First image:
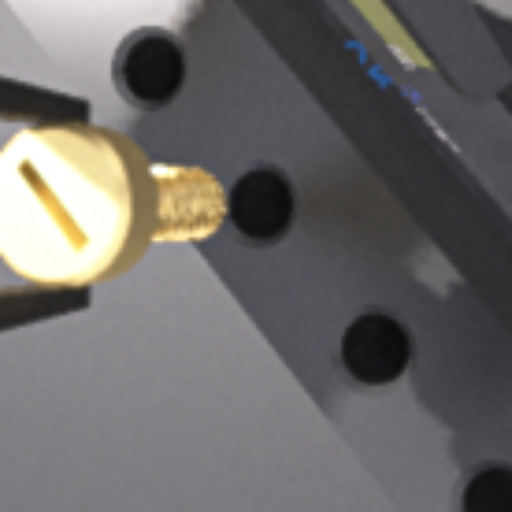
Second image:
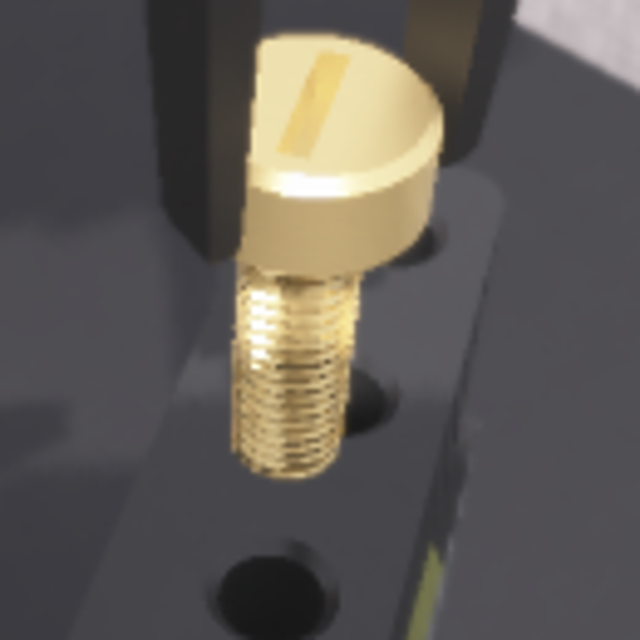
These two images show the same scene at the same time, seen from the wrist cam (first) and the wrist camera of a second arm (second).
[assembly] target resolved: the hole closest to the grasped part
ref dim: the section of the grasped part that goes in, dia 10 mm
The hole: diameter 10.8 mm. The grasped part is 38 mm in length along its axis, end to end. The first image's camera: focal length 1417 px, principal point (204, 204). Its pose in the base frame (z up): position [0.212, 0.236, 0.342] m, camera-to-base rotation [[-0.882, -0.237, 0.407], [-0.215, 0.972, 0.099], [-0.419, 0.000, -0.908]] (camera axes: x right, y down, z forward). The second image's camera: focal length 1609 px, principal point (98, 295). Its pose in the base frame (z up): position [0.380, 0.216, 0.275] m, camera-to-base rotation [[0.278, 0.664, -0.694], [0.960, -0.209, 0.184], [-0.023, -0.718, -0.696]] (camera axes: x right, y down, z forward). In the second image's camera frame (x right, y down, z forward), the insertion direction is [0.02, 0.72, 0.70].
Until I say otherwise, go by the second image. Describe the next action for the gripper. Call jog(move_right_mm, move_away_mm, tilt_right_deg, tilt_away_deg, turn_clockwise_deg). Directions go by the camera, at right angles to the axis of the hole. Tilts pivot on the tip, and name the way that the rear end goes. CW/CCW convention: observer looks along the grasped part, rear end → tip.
jog(0.1, -0.1, 0, 0, 0)

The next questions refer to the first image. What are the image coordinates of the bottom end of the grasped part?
(194, 204)

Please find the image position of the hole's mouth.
(256, 204)

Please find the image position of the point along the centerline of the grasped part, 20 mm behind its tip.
(126, 204)

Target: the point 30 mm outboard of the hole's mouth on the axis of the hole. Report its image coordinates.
(170, 204)

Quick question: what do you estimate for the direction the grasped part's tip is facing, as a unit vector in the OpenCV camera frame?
[0.42, 0.00, 0.91]

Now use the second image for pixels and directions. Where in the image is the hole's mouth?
(272, 590)

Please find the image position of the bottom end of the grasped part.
(284, 440)

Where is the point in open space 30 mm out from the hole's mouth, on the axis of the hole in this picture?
(290, 386)

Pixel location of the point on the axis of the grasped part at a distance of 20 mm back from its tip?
(298, 279)

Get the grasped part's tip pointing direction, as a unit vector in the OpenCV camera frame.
[0.02, 0.72, 0.70]

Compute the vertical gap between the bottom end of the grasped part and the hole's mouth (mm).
22.7

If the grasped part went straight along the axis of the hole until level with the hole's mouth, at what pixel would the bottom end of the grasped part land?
(271, 589)

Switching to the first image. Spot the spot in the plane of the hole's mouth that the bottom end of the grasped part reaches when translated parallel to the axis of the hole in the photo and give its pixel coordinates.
(257, 204)
